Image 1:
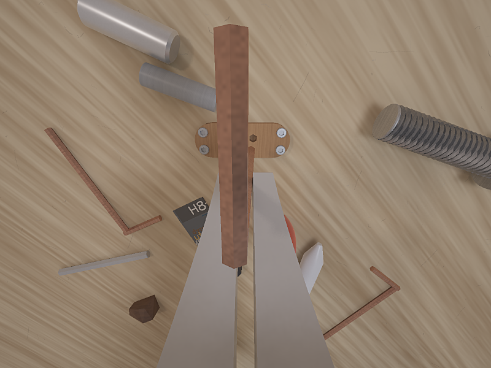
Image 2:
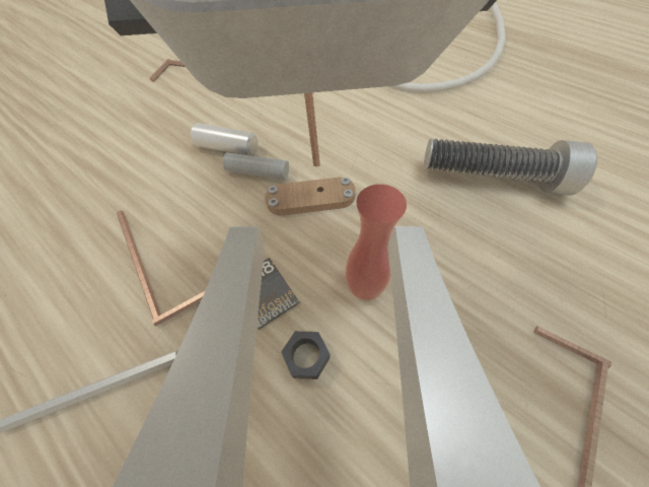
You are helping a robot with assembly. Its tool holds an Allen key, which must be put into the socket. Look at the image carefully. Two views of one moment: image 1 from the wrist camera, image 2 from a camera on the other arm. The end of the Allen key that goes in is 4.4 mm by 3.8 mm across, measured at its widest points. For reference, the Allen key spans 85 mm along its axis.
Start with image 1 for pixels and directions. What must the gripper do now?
Swing the Allen key's rear end 3° toward the bottom of the picture, pivoting on its tip. Shift the Allen key 0.12 cm to the right and 0.17 cm toward the top of the picture. Then push it straight in.

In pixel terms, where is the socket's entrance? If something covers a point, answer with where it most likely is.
[253, 138]

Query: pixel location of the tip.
[250, 150]

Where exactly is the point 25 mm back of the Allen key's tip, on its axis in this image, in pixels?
[249, 161]

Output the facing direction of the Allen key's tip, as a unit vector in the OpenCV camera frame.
[0.05, -0.33, 0.94]

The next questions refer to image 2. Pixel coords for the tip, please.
[316, 164]

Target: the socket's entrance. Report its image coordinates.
[320, 189]

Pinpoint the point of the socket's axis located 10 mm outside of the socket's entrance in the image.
[319, 178]

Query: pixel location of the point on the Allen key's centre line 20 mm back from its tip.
[313, 134]

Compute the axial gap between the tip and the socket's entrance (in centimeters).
2.29

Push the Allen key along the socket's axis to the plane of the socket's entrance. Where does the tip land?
[318, 191]

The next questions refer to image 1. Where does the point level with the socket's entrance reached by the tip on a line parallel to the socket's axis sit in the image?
[251, 141]
